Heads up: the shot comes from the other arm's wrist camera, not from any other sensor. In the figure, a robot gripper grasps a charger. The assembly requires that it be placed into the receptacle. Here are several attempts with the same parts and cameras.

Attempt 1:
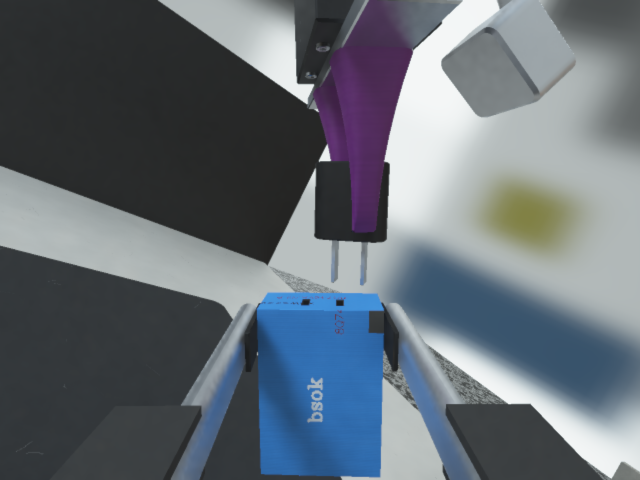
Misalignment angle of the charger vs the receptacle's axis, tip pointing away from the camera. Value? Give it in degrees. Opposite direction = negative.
-1

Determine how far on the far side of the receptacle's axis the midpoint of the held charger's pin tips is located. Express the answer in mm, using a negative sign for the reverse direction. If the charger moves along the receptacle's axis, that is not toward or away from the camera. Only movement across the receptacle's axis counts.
22.8

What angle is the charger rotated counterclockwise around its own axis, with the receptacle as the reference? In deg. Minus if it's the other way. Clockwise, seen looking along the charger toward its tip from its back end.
-15

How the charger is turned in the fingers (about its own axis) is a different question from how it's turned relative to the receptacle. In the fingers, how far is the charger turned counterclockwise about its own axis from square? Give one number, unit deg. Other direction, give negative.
-25
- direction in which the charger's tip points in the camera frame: [-0.02, 0.99, 0.13]

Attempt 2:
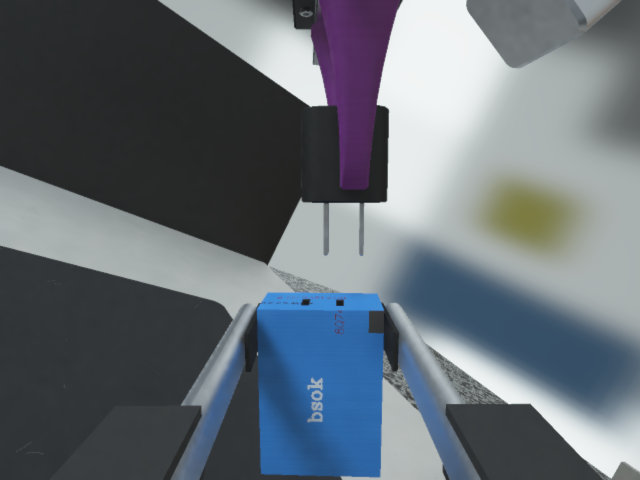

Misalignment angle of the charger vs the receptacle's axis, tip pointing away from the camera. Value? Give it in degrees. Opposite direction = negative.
-1

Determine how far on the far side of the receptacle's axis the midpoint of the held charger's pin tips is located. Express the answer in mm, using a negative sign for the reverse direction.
-0.2

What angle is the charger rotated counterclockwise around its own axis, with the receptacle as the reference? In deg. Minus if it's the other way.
-2

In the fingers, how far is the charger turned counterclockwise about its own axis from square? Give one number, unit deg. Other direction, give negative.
-7
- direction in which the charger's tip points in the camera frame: [0.00, 0.99, 0.12]

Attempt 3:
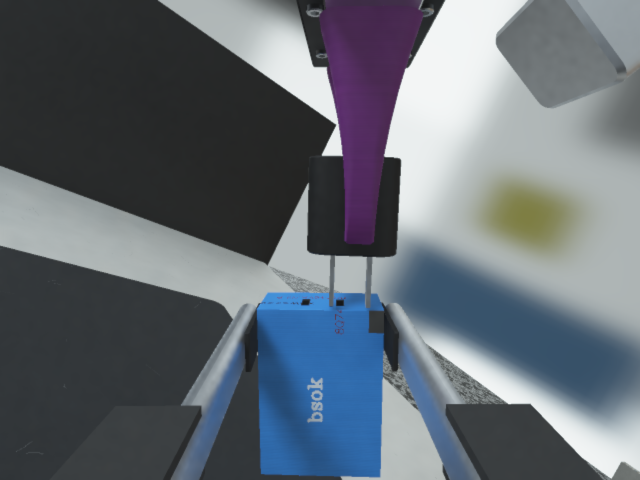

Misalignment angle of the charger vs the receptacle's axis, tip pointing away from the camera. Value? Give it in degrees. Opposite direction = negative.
0

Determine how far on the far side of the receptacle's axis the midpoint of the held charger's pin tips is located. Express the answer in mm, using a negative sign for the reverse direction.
-7.1

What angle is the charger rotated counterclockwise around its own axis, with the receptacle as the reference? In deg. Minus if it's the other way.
-1

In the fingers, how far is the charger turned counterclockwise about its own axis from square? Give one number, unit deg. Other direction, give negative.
0
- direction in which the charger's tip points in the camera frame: [-0.03, 0.99, 0.14]

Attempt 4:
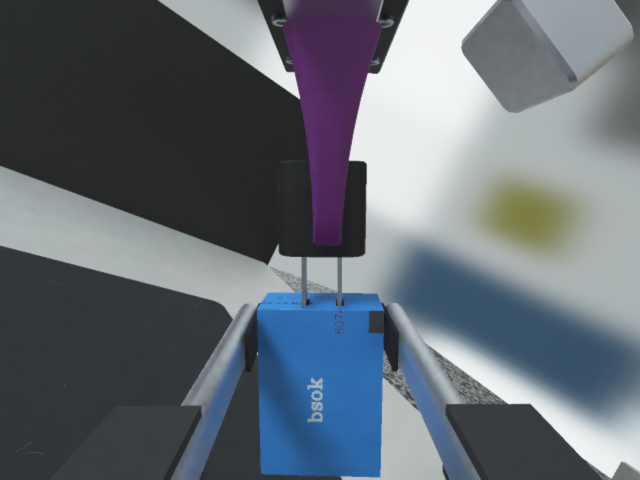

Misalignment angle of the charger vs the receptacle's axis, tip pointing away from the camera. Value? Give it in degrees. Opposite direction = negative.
-1

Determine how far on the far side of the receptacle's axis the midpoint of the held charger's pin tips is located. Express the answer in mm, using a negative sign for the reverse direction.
-4.0

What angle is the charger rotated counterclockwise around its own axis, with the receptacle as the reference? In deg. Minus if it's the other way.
0

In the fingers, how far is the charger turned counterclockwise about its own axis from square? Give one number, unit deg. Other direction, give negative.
0
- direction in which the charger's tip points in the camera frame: [0.00, 0.99, 0.12]

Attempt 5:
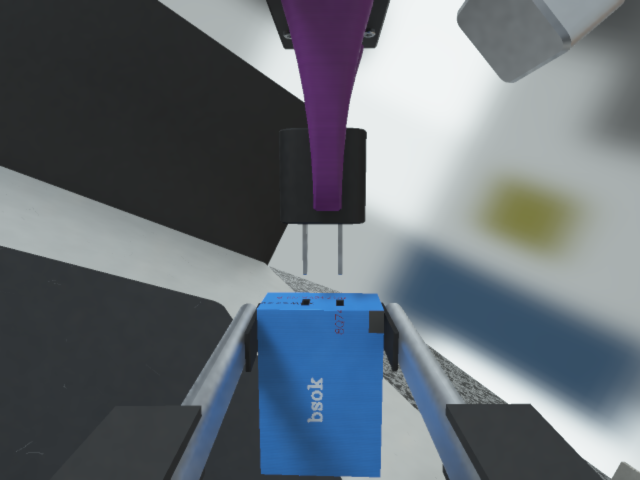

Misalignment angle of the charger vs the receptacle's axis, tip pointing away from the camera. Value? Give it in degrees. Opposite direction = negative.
0

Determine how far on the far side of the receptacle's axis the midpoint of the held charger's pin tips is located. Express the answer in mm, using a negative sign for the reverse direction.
0.0

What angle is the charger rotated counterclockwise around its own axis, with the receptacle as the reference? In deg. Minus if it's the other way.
0

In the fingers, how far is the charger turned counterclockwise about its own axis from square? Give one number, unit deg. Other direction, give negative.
0
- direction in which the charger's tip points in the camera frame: [0.00, 0.99, 0.14]

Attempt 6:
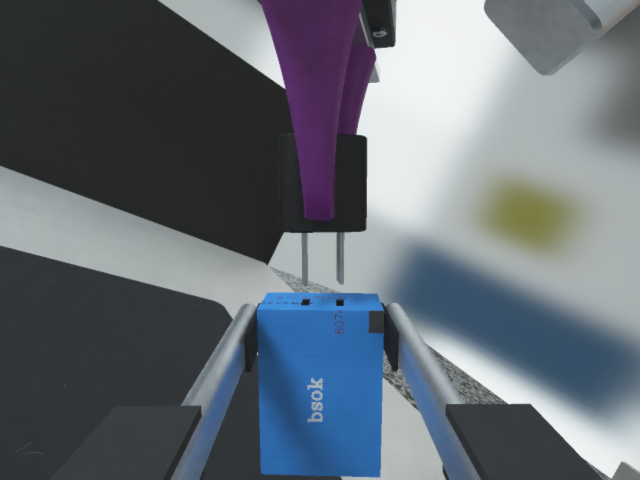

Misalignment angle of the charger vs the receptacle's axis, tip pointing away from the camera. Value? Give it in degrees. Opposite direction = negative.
-2

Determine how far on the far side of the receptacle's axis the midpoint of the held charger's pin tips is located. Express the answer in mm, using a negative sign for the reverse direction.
-5.1

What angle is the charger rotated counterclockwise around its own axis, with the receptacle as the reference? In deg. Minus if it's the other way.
10

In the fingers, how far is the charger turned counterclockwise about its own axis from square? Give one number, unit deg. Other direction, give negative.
21
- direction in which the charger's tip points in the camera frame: [0.00, 0.99, 0.11]

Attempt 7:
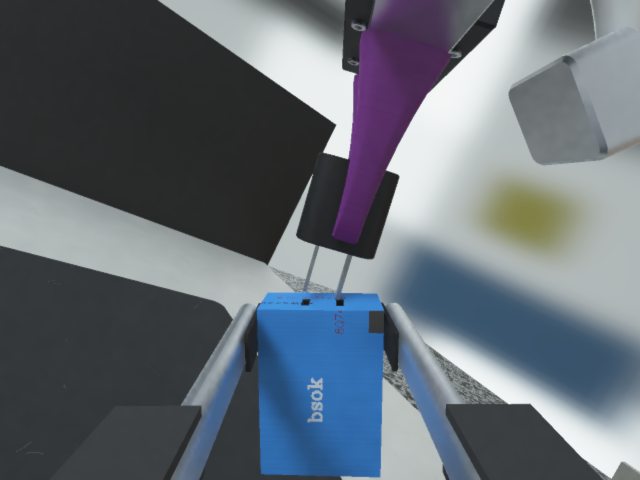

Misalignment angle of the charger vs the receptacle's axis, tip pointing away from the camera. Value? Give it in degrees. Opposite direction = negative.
1

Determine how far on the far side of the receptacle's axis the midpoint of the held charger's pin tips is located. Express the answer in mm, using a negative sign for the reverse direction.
4.9

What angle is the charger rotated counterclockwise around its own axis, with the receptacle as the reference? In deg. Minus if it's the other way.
0

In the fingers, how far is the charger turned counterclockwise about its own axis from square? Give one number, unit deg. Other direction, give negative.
0
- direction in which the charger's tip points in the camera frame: [-0.28, 0.95, 0.15]

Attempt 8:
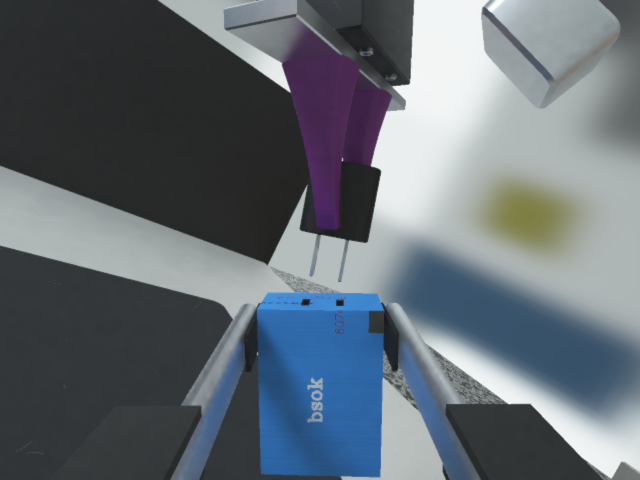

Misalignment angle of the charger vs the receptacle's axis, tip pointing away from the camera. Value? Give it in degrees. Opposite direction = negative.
-5

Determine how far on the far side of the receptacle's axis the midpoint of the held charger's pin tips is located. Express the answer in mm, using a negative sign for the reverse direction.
27.5

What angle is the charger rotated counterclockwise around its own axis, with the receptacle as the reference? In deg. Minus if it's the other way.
-3

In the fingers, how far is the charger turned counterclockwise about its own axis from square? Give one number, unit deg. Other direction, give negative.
20
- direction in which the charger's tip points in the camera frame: [-0.18, 0.98, 0.06]
